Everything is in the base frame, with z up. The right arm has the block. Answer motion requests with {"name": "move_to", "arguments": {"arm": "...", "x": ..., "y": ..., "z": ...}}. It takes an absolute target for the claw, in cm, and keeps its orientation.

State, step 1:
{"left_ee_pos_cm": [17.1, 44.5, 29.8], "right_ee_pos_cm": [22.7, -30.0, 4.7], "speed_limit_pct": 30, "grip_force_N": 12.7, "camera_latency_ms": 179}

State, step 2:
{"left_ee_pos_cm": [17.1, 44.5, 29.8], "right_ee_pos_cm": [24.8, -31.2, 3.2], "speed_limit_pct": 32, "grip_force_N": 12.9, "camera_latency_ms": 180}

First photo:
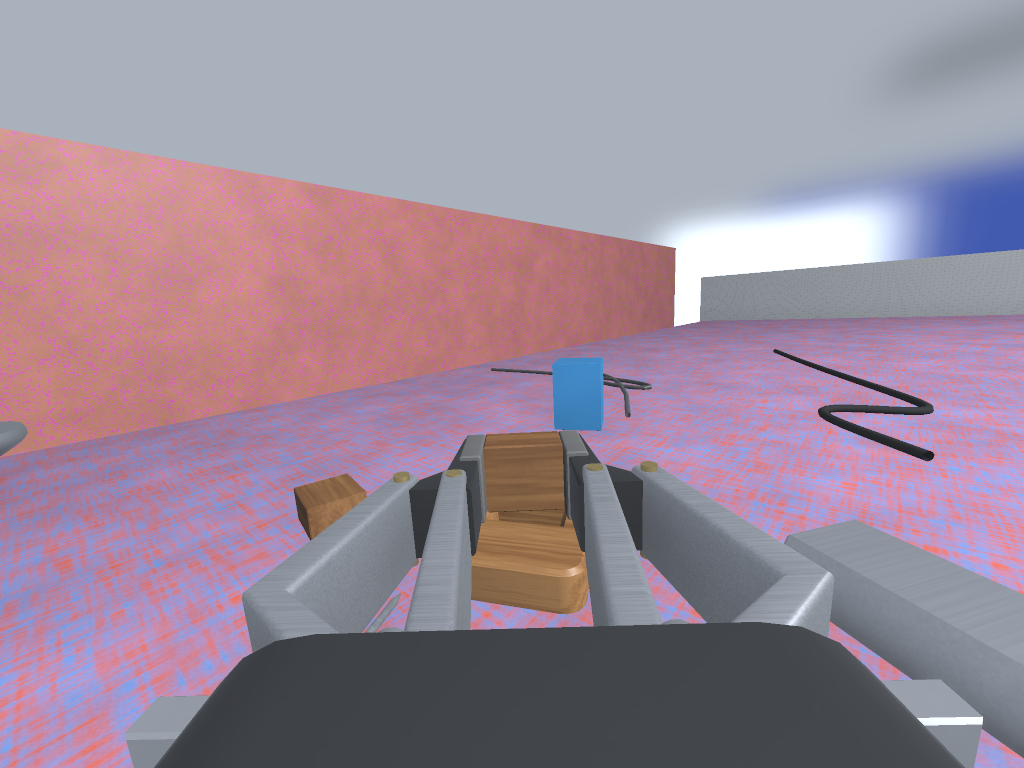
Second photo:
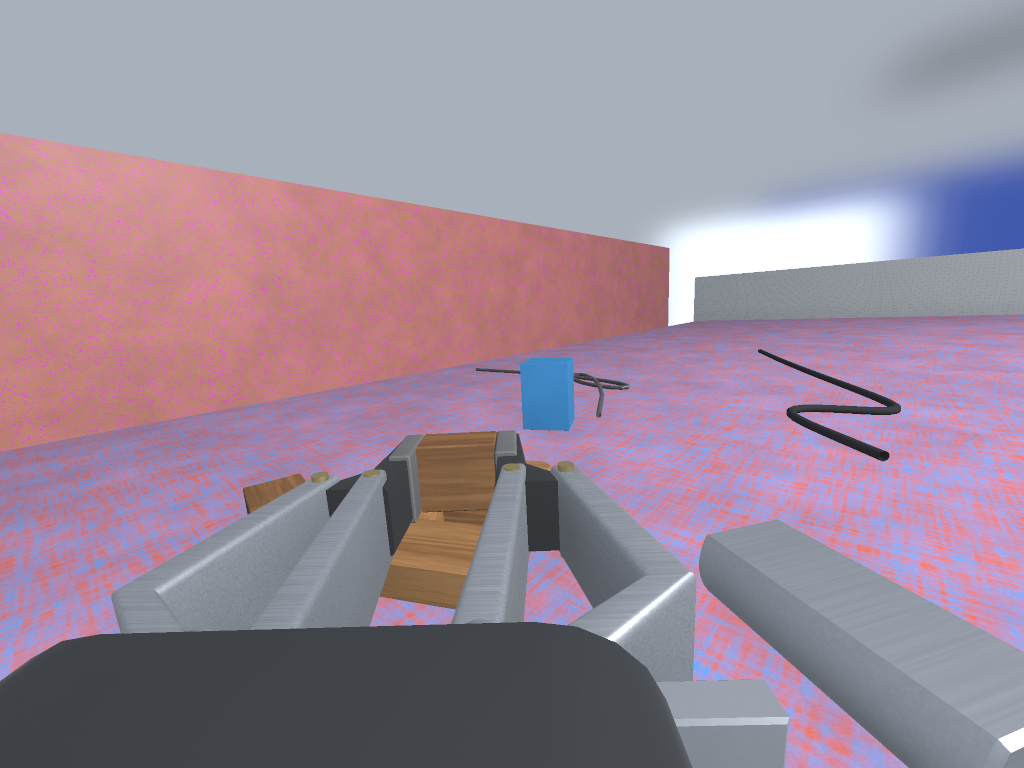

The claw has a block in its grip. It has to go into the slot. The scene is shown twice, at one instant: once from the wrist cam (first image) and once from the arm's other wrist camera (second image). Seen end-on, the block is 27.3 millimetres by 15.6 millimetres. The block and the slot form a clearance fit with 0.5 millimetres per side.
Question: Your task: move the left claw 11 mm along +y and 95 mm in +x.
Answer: {"name": "move_to", "arguments": {"arm": "left", "x": 26.6, "y": 45.6, "z": 29.8}}

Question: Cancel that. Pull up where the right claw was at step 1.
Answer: [22.7, -30.0, 4.7]
